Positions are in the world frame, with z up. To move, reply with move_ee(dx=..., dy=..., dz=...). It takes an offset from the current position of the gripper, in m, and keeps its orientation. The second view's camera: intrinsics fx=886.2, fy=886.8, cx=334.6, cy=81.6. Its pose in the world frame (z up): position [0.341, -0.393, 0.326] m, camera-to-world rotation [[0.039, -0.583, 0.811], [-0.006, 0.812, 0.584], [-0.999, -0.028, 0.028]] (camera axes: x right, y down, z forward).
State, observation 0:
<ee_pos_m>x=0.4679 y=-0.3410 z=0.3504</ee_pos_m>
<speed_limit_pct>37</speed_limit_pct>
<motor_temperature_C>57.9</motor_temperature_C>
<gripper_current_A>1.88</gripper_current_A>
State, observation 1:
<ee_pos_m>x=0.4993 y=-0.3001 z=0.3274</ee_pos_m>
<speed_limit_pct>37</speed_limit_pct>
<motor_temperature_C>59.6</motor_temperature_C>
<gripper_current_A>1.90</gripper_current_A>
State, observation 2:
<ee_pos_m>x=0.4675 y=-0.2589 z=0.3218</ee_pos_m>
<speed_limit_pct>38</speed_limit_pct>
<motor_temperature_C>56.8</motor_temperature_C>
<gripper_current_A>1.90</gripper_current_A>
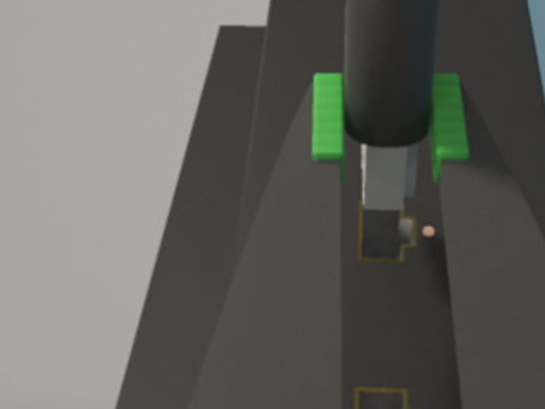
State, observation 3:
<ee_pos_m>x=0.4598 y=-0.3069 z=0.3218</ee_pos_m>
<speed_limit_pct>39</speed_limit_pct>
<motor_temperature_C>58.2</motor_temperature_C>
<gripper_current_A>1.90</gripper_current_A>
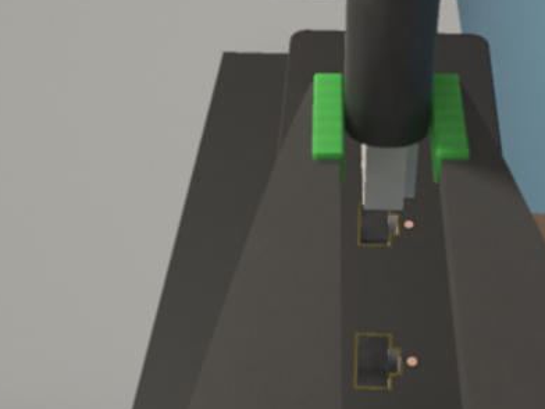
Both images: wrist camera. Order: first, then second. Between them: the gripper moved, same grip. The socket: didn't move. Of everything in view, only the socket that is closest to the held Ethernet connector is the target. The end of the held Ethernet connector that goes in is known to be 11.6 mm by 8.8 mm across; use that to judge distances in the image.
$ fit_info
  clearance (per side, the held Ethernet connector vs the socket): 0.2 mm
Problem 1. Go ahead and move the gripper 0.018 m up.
move_ee(dx=0.0000, dy=0.0000, dz=0.0180)

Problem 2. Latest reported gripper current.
1.90 A

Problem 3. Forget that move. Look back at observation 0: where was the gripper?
x=0.4679 y=-0.3410 z=0.3504
